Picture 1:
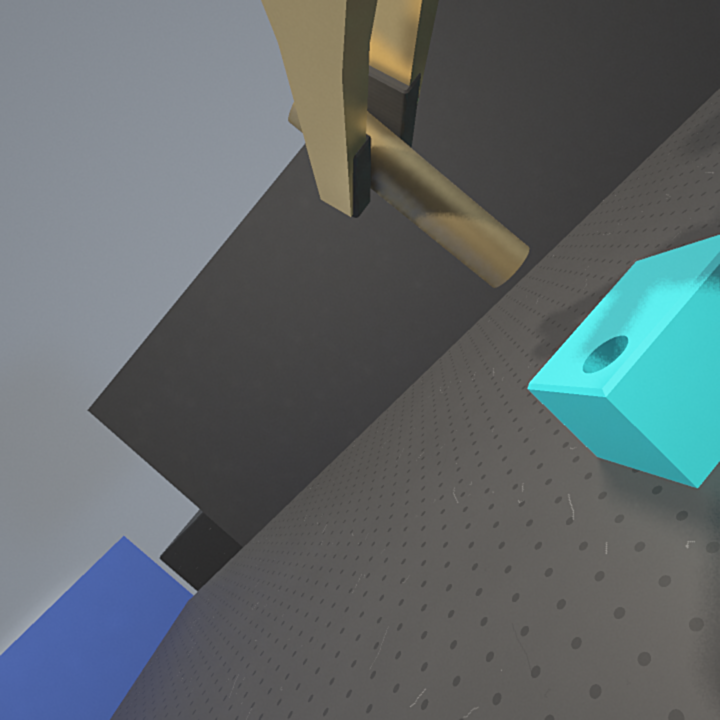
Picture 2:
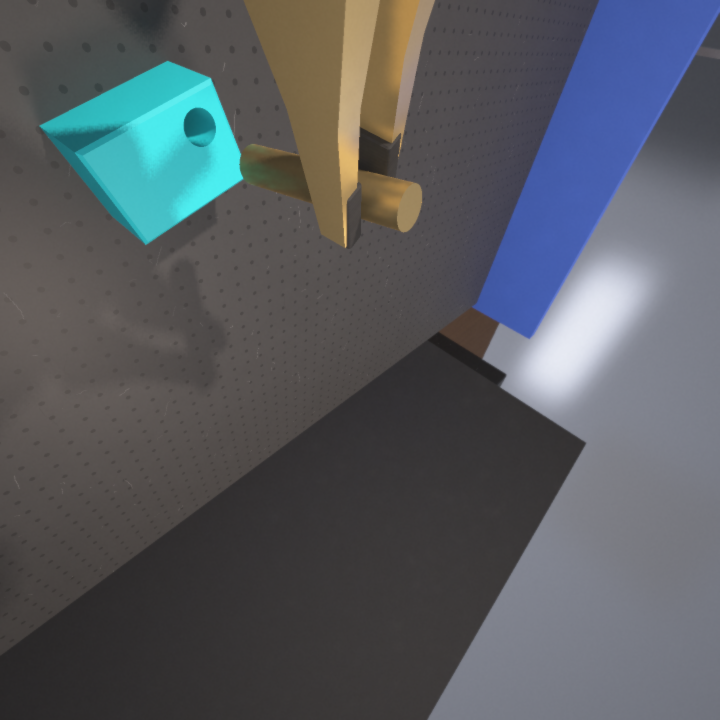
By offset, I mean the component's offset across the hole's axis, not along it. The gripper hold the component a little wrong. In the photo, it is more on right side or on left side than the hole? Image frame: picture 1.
Left side
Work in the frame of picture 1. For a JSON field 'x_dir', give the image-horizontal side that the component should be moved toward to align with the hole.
right
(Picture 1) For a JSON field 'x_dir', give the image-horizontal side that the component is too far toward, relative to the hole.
left
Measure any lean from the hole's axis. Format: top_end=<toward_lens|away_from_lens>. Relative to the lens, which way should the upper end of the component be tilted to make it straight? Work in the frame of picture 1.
top_end=away_from_lens
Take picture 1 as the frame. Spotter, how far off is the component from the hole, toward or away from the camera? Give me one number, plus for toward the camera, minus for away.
-4 mm
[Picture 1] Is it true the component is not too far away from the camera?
No
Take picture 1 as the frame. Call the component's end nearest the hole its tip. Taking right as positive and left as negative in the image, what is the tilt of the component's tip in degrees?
5°
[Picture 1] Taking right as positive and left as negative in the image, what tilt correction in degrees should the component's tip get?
-5°
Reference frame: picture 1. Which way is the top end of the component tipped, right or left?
It's tipped left.
